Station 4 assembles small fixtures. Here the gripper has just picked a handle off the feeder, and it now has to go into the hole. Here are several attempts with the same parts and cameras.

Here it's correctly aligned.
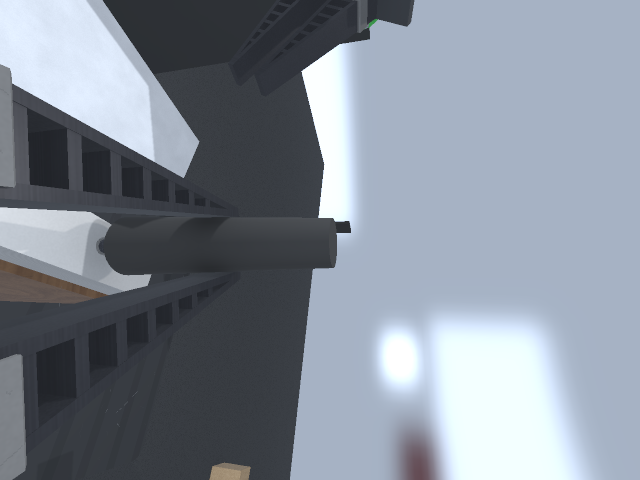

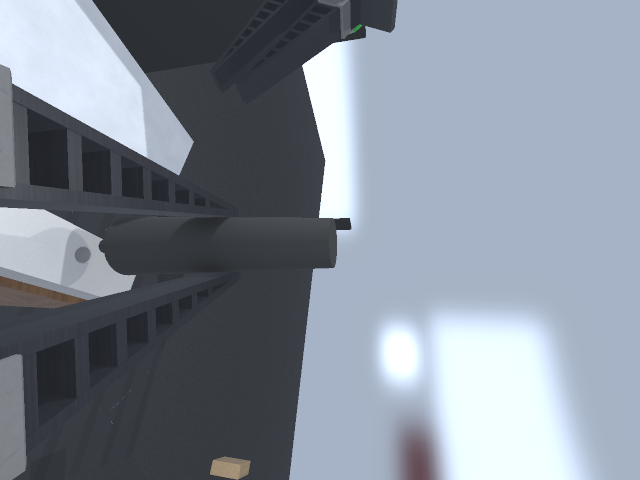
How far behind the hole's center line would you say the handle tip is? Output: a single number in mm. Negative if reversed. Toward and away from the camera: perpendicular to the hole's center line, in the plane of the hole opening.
-0.2
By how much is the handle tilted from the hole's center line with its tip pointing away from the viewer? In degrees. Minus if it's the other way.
0
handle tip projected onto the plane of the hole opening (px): (83, 246)
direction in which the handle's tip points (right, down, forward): [-0.98, 0.02, 0.21]

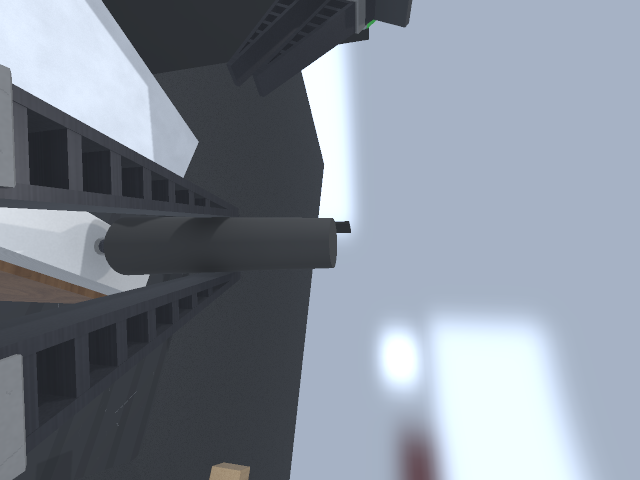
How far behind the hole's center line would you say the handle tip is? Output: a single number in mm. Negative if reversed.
-0.3
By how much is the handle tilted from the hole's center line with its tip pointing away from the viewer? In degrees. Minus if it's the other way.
0
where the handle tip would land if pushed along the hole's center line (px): (102, 246)
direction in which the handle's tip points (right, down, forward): [-0.98, 0.02, 0.21]

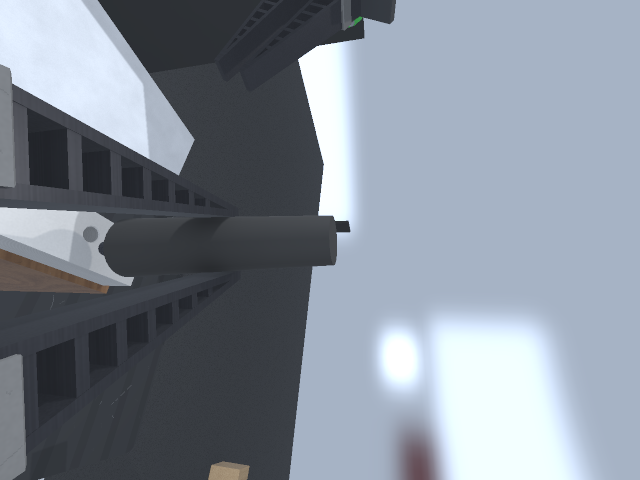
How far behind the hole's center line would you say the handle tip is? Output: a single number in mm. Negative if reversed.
-2.8
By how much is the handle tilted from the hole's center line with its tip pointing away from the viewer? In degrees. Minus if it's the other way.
0
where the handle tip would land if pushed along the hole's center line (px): (85, 248)
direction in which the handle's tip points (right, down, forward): [-0.98, 0.04, 0.21]

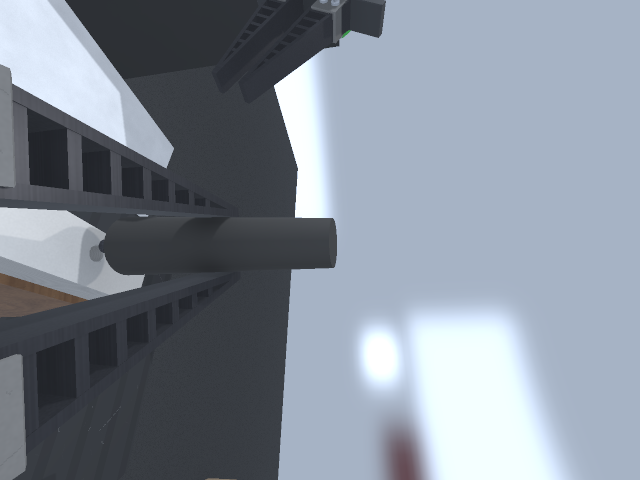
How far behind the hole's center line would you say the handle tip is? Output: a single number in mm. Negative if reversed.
-0.3
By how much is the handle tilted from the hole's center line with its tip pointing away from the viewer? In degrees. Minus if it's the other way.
5
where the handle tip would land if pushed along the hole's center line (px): (96, 246)
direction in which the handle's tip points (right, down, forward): [-0.98, 0.02, 0.21]

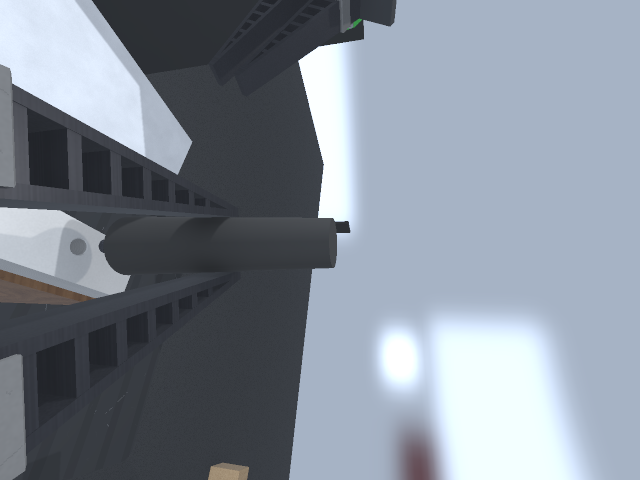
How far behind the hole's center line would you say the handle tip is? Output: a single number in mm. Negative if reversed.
2.6
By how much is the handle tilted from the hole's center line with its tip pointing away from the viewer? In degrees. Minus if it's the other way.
0
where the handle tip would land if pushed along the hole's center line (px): (85, 246)
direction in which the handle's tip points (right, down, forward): [-0.98, 0.02, 0.21]

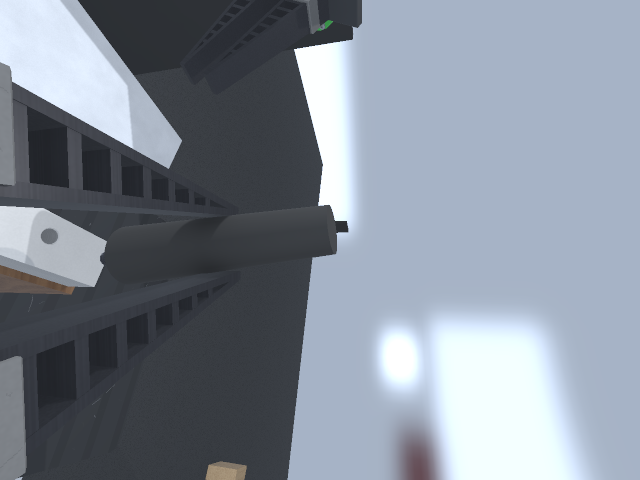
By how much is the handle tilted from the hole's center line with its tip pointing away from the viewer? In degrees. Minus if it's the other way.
0
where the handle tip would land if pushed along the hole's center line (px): (50, 258)
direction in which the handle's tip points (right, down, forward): [-0.97, 0.12, 0.22]

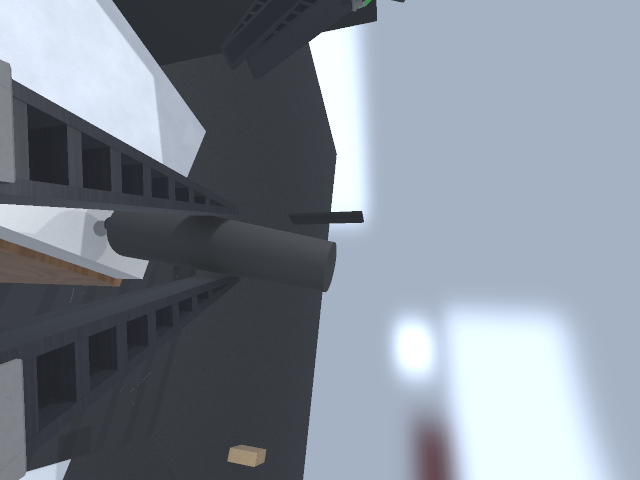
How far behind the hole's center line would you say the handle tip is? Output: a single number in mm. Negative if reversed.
-1.9
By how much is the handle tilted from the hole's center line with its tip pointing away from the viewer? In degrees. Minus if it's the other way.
0
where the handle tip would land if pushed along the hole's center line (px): (97, 224)
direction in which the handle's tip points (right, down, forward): [-0.96, -0.16, 0.25]
